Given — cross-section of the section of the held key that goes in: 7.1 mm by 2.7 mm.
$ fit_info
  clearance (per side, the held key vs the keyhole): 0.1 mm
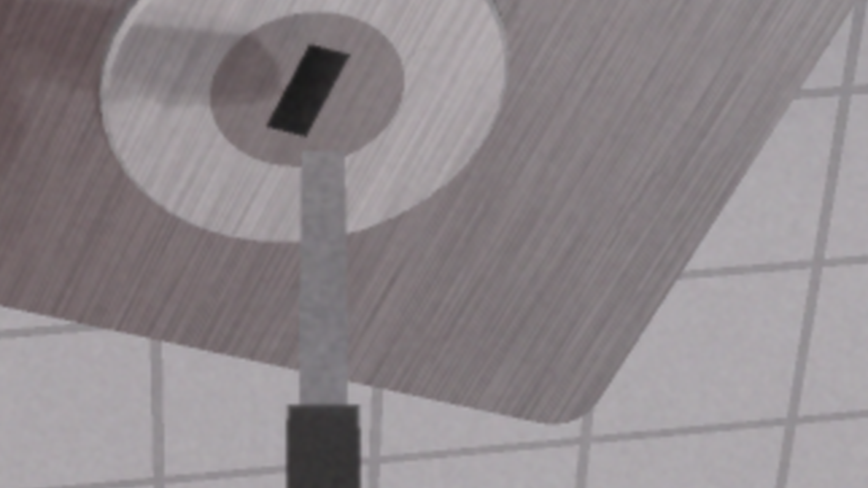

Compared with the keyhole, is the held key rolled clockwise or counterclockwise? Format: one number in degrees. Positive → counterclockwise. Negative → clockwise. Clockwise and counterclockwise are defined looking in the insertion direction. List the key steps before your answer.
Across its leading end, its midline runs from (302, 163) to (344, 163)
Matched to the keyhole, that would run from (303, 156) to (342, 169)
So it's rolled about 24° counterclockwise
Answer: +24
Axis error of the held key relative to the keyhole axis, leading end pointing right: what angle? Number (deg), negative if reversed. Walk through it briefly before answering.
Leading end at (323, 163)
20 mm back along its center line: (323, 391)
If it were straight, that would be at (372, 389)
The difference has a component of 48.8 px left
At about 17.41 px/mm, that's 48.8 / 17.41 = 2.8 mm
Its rear end leans asin(2.8 / 20) = 8° that way, so its leading end points right
Answer: +8
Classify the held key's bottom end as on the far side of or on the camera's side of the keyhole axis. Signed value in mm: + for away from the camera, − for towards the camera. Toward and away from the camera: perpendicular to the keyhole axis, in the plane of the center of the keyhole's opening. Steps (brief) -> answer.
Leading end at (323, 163), keyhole at (307, 90)
Gap along the axis ≈ 7.4 mm
Pushed straight in, it lands at (307, 90)
Its miss has a component of 0.2 px away from the camera
Scale that way ≈ 11.67 px/mm
Offset = 0.2 / 11.67 = 0.0 mm
Answer: 0.0
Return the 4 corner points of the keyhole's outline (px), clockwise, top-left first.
(309, 43), (350, 54), (306, 136), (265, 126)
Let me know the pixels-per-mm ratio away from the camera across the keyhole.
11.7
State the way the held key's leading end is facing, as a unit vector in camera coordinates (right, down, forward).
[0.00, -0.55, 0.83]
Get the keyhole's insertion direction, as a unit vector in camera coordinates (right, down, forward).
[-0.14, -0.55, 0.83]
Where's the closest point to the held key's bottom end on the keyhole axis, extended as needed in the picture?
(323, 162)
